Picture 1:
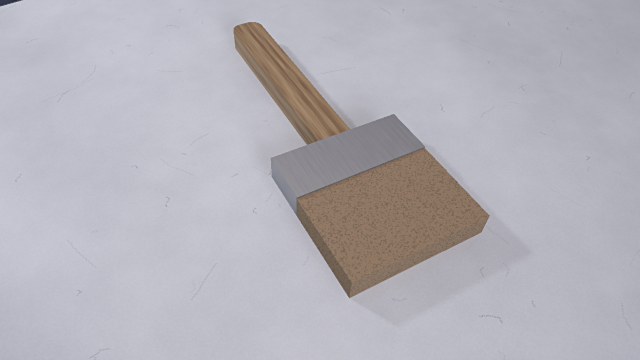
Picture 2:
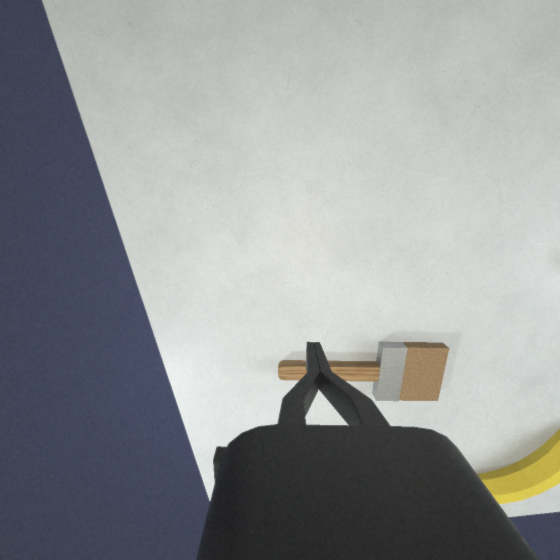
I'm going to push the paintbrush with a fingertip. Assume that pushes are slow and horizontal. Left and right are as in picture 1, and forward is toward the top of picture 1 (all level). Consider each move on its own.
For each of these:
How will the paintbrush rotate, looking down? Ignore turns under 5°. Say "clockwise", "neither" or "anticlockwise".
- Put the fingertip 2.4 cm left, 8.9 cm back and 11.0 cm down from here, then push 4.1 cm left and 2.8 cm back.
anticlockwise
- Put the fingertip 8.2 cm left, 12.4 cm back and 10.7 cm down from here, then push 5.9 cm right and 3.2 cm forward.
clockwise
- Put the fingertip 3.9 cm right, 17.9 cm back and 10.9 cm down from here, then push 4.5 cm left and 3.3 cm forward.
neither
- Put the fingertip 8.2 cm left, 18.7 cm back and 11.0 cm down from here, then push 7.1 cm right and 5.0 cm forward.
anticlockwise
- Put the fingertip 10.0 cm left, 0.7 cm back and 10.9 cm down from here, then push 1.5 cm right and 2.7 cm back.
neither
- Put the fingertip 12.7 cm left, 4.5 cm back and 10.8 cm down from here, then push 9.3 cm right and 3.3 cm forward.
clockwise
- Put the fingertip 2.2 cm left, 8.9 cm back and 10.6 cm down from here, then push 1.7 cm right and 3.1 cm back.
clockwise
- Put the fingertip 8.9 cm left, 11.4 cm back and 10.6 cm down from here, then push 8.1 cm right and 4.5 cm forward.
clockwise
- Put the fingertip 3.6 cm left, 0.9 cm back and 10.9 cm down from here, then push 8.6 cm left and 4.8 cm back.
anticlockwise
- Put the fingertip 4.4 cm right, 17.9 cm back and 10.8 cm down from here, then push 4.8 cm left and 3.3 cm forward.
neither
